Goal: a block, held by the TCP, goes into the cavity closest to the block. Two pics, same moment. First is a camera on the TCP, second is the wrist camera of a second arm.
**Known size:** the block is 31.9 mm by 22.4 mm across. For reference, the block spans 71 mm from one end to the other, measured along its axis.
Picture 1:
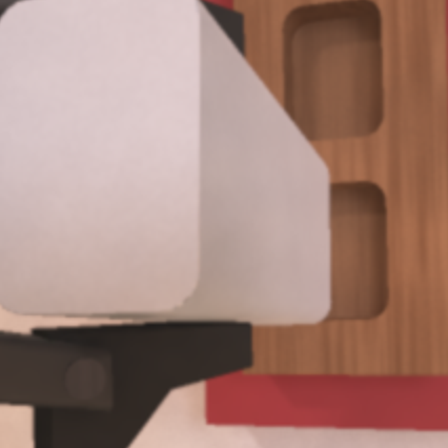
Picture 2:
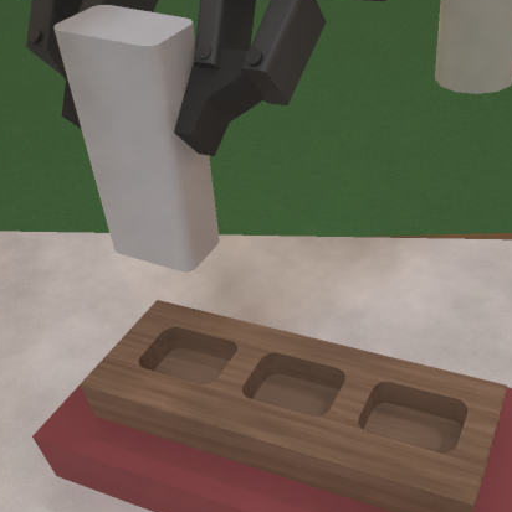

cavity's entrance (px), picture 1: x=336, y=251
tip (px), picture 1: x=272, y=241
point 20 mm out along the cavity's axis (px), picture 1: x=323, y=247
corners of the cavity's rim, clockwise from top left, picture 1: x=286, y=185, x=385, y=179, x=389, y=319, x=289, y=320
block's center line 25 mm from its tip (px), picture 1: x=232, y=221
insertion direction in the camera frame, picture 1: [0.26, -0.01, 0.97]
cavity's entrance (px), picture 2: x=188, y=354
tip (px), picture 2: x=167, y=244
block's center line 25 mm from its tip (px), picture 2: x=154, y=179
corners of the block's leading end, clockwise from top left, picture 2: x=109, y=251, x=146, y=217, x=223, y=238, x=190, y=274
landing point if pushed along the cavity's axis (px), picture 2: x=194, y=346
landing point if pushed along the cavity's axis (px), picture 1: x=318, y=251
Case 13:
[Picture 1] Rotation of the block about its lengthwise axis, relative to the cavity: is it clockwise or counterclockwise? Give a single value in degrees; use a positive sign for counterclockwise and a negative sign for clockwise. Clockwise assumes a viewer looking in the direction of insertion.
0
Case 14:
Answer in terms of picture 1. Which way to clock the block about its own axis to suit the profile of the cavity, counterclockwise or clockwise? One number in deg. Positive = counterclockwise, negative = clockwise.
0
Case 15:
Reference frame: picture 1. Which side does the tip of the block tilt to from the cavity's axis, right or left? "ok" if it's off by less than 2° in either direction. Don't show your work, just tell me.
ok
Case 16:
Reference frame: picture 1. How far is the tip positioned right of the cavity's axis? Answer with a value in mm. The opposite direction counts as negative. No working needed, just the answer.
-4.9
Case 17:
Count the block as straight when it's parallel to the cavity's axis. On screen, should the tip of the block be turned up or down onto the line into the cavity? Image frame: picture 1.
up
